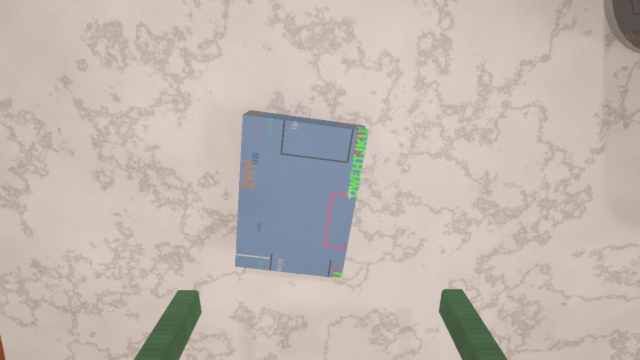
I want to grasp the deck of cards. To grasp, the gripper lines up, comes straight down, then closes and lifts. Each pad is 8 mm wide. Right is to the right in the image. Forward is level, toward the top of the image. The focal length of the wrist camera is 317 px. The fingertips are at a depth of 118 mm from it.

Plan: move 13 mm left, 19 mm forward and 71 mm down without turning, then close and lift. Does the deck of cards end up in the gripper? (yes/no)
yes

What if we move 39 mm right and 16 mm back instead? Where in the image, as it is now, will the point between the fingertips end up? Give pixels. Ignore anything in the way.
(421, 334)

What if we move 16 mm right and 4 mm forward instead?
(365, 291)
